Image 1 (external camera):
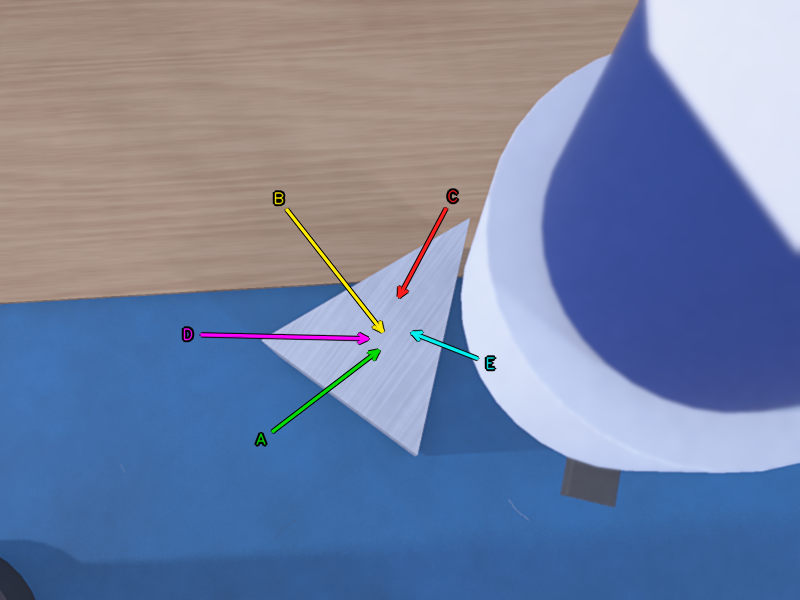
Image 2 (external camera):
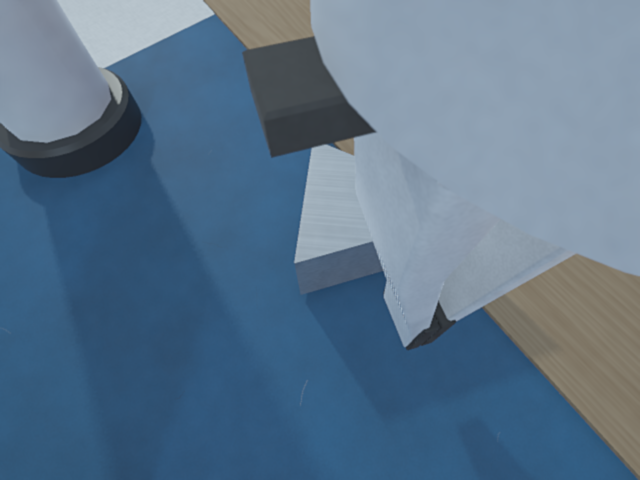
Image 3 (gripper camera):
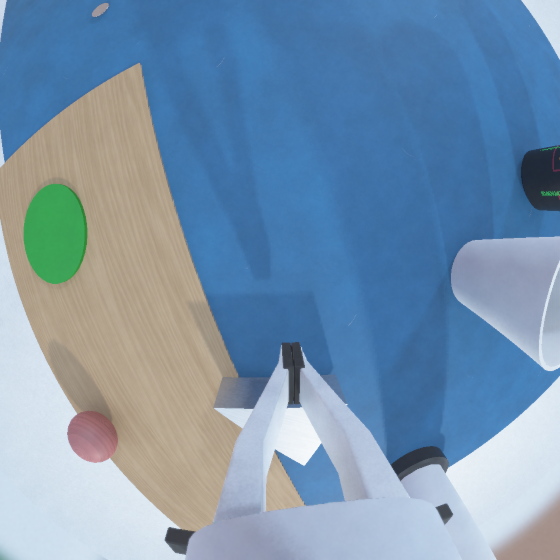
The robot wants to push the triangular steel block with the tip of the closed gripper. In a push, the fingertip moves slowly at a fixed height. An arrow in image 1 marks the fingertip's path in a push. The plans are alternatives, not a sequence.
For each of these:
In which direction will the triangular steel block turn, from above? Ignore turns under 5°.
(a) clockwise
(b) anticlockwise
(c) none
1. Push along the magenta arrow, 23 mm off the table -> b
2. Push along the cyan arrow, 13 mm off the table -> b
